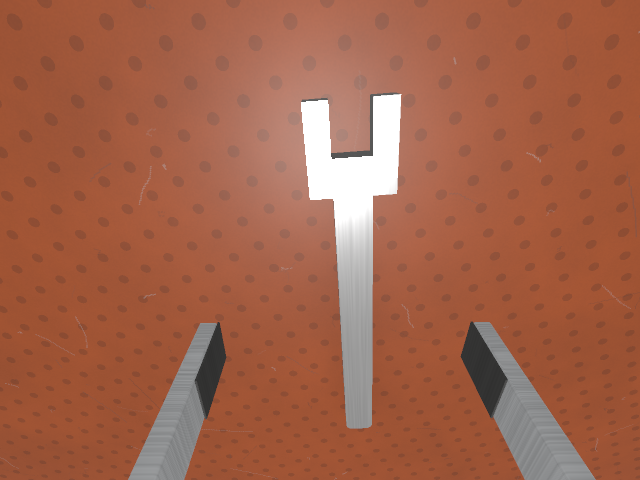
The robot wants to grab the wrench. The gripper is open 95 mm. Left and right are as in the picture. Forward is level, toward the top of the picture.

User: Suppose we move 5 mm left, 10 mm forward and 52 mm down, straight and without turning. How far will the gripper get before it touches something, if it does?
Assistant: About 46 mm

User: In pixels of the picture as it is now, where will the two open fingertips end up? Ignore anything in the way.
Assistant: (236, 251) and (419, 251)

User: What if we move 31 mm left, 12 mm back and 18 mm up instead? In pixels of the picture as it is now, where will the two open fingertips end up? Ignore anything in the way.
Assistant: (128, 403) and (393, 402)

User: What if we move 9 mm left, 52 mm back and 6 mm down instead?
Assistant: (223, 409) and (418, 408)
